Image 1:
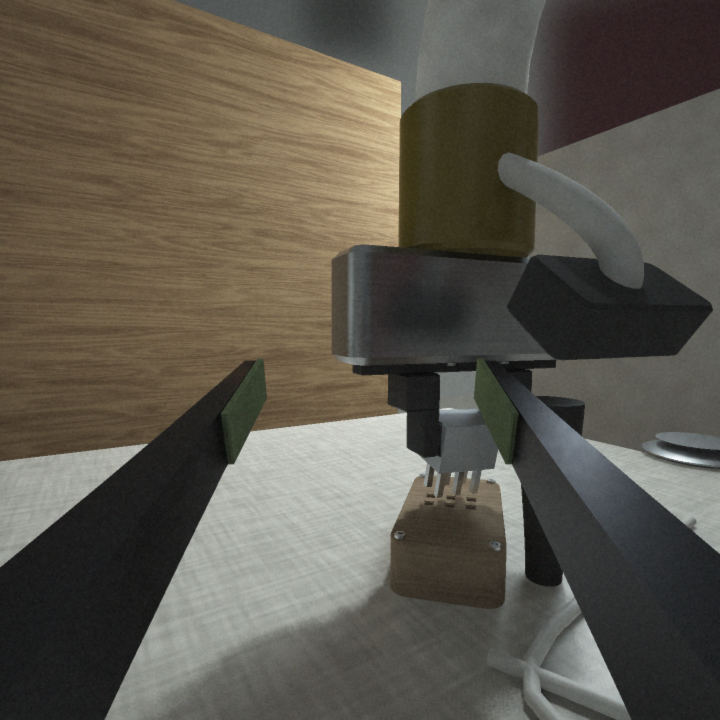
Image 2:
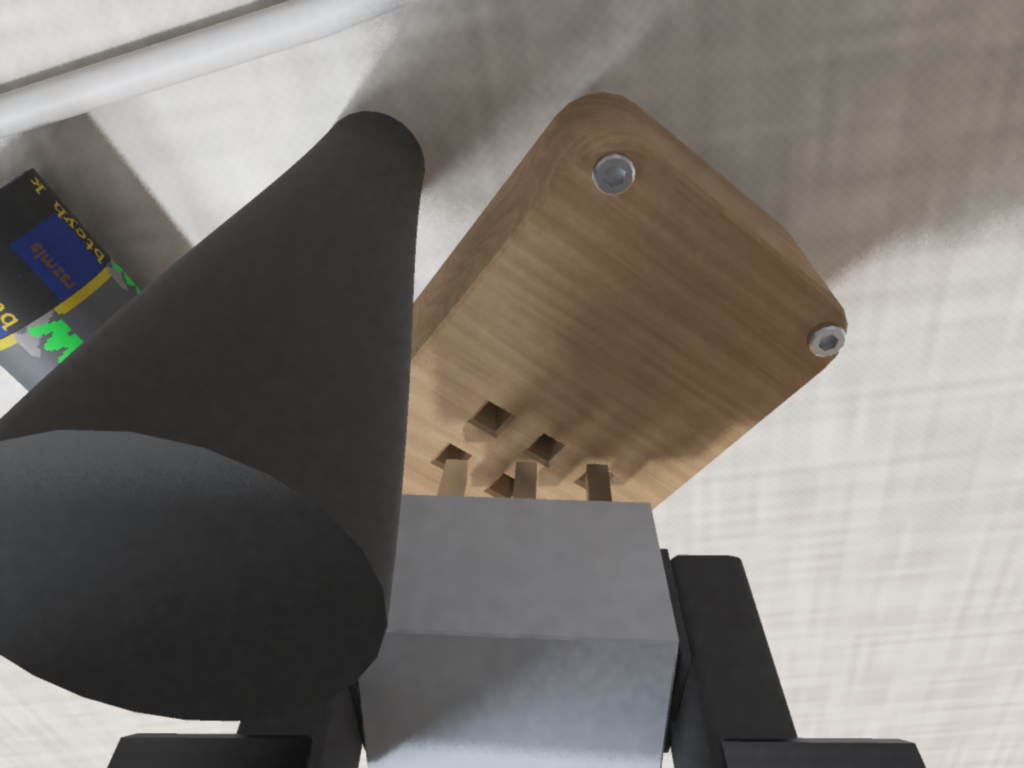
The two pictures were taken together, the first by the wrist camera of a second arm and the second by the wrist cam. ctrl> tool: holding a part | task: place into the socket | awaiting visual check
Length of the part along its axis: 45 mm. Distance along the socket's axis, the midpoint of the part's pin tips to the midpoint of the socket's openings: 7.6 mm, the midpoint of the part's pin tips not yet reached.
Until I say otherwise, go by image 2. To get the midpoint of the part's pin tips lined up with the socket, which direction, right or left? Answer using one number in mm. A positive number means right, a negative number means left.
+0.1
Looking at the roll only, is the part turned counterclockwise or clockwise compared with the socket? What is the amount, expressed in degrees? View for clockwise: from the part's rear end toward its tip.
counterclockwise, 36.7 degrees
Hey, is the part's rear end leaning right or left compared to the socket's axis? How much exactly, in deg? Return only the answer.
left, 2.4 degrees
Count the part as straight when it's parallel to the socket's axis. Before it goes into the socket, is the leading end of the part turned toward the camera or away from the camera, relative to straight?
away
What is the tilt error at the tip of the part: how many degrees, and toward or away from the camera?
10.6° away from the camera
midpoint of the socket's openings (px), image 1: [450, 501]
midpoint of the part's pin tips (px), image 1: [450, 488]
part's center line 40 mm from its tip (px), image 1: [461, 425]
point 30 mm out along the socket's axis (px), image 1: [451, 451]
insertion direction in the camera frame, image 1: [-0.01, 1.00, 0.08]
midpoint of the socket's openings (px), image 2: [526, 470]
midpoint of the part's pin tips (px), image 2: [526, 500]
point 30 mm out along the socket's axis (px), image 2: [527, 606]
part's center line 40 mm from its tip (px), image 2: [514, 682]
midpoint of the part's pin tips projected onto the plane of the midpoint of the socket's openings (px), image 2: [525, 470]
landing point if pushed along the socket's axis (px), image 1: [450, 501]
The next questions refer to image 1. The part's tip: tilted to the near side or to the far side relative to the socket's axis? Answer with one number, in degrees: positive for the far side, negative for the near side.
+7.4
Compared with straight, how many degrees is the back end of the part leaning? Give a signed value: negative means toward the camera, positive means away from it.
-7.4°
